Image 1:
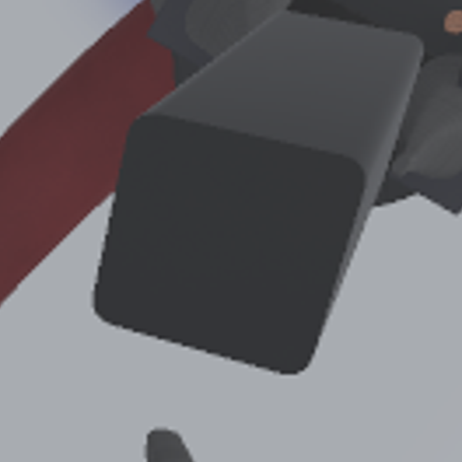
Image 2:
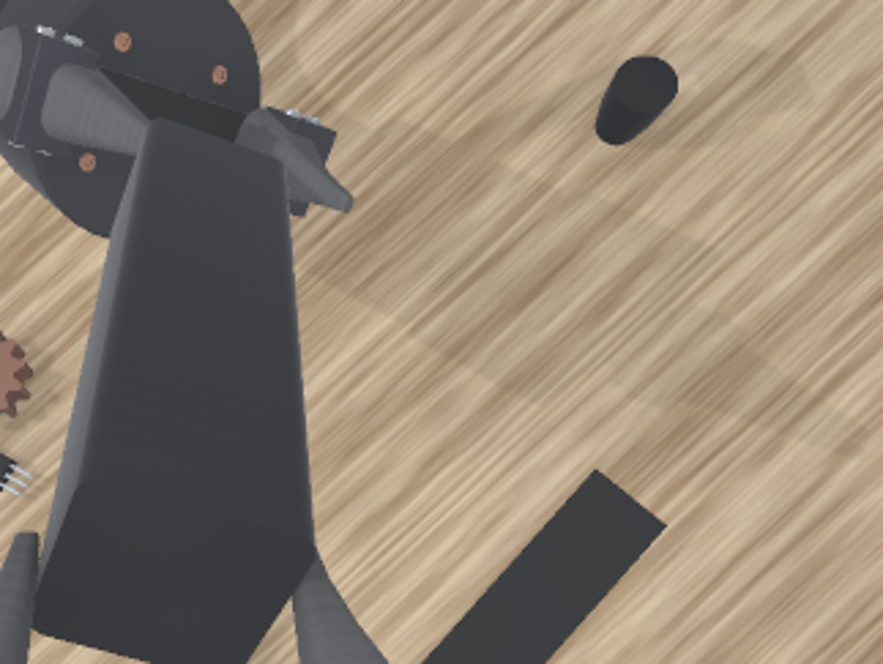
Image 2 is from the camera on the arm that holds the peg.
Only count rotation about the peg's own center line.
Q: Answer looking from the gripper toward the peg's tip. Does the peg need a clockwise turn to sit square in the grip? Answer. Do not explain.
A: No
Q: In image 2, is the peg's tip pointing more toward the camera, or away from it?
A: Away
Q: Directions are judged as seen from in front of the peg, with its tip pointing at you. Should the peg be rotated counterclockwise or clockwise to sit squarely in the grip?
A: Clockwise
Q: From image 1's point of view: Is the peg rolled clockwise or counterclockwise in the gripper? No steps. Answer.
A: Counterclockwise
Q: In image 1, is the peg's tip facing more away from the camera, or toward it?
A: Toward
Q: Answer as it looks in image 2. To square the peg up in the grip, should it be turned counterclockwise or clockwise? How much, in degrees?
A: Counterclockwise, 19 degrees
